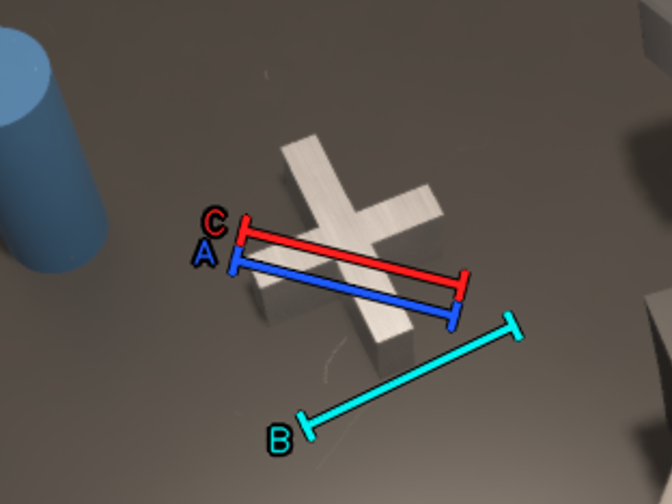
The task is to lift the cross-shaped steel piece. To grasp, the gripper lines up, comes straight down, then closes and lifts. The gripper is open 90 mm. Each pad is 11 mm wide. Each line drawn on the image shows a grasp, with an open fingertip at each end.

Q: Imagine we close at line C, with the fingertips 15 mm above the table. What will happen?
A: It's held firmly, and lifts cleanly.
